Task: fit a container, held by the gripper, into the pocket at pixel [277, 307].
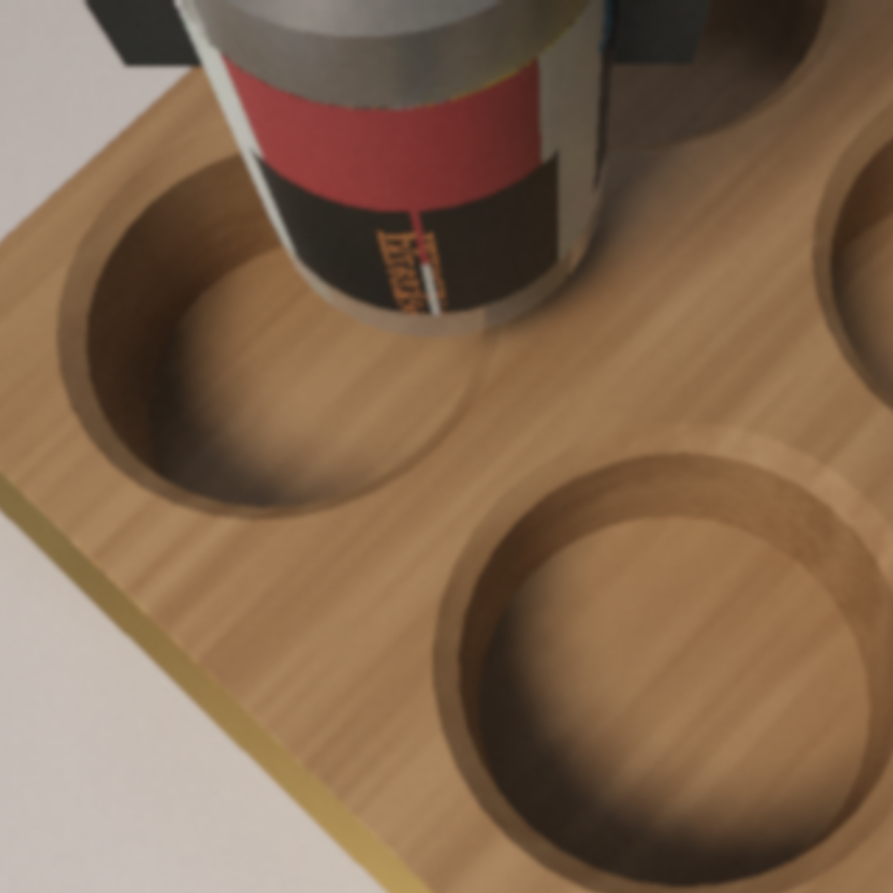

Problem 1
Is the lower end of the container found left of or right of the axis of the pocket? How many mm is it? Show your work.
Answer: Leading end at (439, 195), pocket at (277, 307)
Gap along the axis ≈ 4.8 mm
Pushed straight in, it lands at (446, 226)
Its miss has a component of 186.3 px right
Scale that way ≈ 10.41 px/mm
Offset = 186.3 / 10.41 = 17.9 mm
=> 17.9 mm right
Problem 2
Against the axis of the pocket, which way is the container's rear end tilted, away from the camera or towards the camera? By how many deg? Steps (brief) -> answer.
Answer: If it were straight, the container would be seen about 37° from end-on
It's seen about 32° from end-on
Its rear end leans 37 - 32 = 5° towards the camera, so its leading end points away from the camera
=> 5° towards
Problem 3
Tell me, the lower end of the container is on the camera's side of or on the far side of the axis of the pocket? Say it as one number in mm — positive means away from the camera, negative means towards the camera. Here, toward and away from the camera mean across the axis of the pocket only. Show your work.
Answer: Leading end at (439, 195), pocket at (277, 307)
Gap along the axis ≈ 4.8 mm
Pushed straight in, it lands at (446, 226)
Its miss has a component of 20.1 px away from the camera
Scale that way ≈ 9.11 px/mm
Offset = 20.1 / 9.11 = 2.2 mm
=> 2.2
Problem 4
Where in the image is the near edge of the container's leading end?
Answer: (485, 318)
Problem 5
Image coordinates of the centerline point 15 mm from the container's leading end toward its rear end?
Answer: (420, 88)
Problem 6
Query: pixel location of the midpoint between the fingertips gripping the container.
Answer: (411, 20)
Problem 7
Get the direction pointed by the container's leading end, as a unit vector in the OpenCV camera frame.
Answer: [0.02, 0.17, 0.98]
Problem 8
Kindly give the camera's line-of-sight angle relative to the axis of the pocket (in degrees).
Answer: 35
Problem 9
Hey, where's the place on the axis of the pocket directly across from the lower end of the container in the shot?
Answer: (263, 279)
